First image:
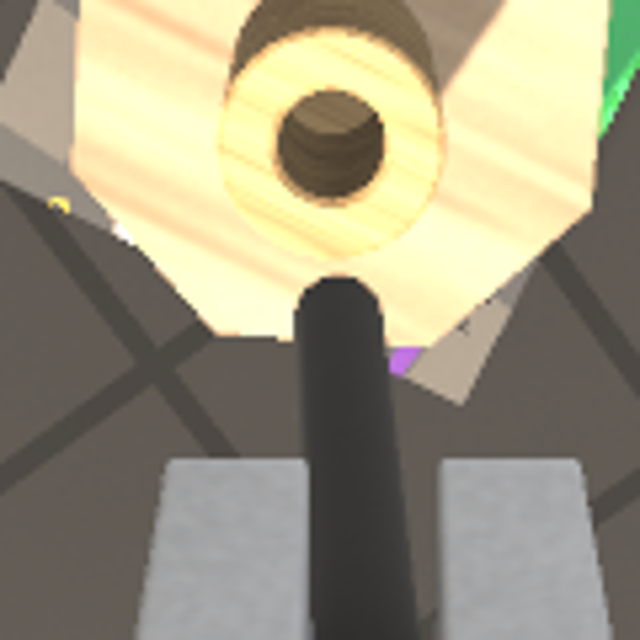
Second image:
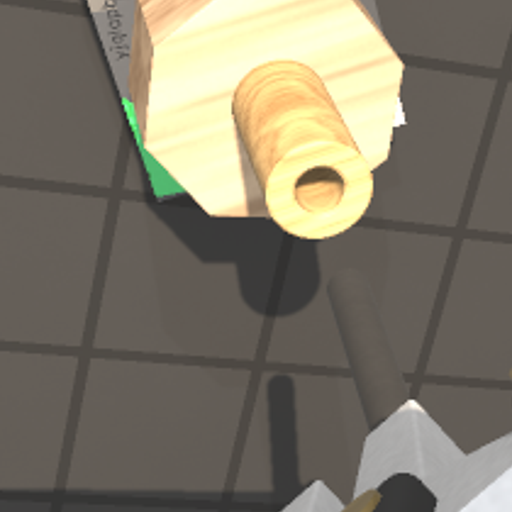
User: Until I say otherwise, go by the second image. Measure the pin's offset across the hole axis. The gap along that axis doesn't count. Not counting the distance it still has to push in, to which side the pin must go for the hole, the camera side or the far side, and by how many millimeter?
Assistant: To the far side, 3.9 mm.
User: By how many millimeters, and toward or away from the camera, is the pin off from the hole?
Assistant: 3.9 mm toward the camera.
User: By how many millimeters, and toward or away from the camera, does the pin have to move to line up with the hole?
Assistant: 3.9 mm away from the camera.
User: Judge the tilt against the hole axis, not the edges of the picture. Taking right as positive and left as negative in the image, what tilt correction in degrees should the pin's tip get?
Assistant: -3°
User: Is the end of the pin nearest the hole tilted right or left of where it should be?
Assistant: right
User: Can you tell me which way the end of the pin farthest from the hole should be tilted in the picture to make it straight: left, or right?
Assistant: Right
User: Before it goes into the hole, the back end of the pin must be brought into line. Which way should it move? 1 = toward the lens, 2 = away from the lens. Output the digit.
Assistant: 2
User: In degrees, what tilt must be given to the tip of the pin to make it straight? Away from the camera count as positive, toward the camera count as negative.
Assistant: -4°
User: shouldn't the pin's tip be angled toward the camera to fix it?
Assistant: yes
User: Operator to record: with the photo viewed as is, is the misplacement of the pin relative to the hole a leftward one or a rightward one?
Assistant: Leftward
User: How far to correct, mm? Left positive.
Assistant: -1.8 mm
